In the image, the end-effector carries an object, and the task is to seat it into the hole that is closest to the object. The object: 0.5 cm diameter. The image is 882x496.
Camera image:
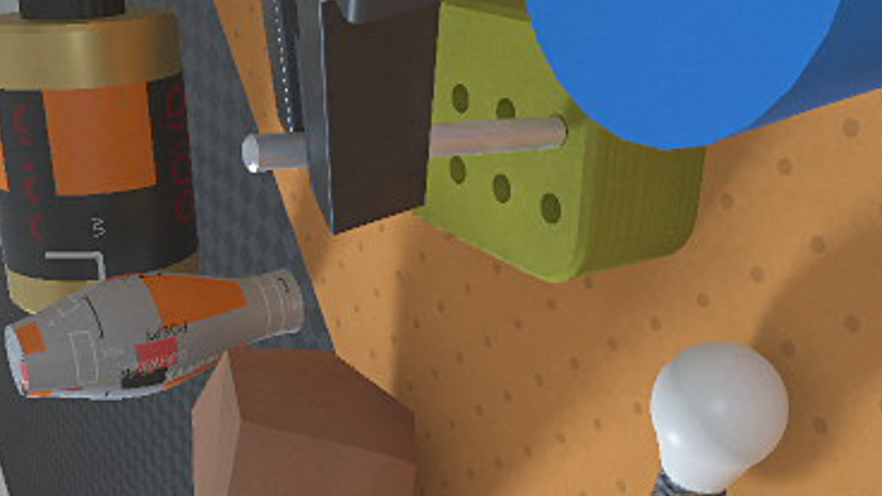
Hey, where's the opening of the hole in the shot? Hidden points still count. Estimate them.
(556, 130)
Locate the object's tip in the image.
(558, 131)
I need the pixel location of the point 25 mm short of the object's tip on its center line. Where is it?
(423, 141)
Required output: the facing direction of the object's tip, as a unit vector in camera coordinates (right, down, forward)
[0.87, -0.14, 0.46]
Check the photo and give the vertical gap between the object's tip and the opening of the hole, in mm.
1
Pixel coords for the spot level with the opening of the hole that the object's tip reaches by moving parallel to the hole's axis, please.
(565, 130)
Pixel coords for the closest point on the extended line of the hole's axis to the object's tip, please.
(550, 131)
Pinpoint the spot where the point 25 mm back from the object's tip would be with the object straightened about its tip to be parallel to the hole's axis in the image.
(428, 153)
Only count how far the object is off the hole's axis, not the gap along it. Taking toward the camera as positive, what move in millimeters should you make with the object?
-2 mm
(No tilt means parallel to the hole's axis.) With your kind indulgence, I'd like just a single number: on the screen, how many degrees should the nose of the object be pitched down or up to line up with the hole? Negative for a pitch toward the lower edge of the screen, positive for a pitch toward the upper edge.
+4°
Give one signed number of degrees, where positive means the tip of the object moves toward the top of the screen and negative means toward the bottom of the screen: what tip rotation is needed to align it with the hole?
4
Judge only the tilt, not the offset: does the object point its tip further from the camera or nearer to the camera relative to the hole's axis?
Nearer
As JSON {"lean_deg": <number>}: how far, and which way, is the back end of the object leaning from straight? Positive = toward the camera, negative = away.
{"lean_deg": -2}
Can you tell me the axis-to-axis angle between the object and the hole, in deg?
5
